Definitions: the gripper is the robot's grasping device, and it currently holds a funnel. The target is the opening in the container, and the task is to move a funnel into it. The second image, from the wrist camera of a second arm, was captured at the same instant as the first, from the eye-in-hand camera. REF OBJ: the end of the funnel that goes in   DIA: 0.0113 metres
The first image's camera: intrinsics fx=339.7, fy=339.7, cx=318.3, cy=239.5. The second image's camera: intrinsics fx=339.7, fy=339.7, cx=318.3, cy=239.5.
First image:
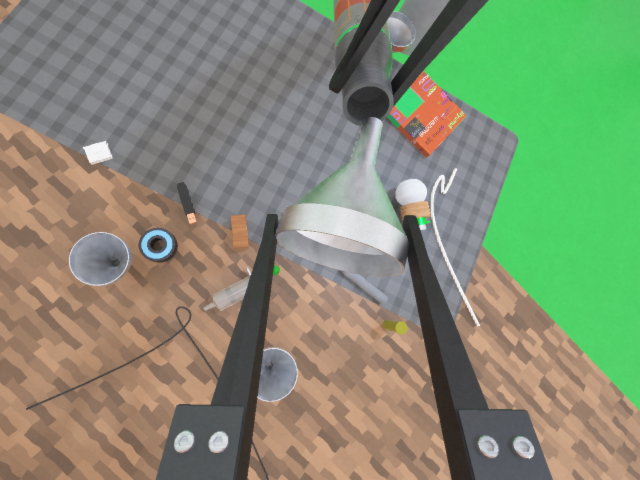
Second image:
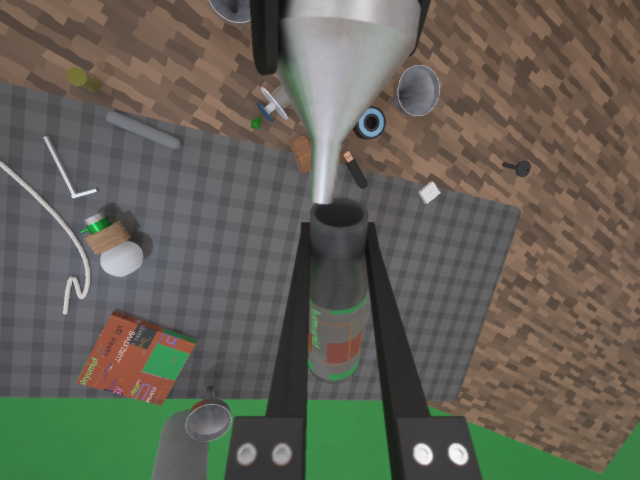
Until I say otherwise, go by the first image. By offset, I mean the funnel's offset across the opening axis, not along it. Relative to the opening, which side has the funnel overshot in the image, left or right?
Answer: Right
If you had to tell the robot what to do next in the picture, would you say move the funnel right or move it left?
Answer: I'd say move it left.
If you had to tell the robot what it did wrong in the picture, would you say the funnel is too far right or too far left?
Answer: I'd say it's too far right.
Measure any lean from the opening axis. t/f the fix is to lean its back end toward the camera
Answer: true
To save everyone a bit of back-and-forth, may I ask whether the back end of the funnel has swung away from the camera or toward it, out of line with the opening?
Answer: Away
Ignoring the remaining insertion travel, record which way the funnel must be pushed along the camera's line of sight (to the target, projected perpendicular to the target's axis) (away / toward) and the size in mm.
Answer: Toward, 8.4 mm
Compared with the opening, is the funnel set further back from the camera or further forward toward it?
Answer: Further back
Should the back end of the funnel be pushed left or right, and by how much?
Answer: Right, 17°
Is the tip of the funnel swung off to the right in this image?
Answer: Yes.
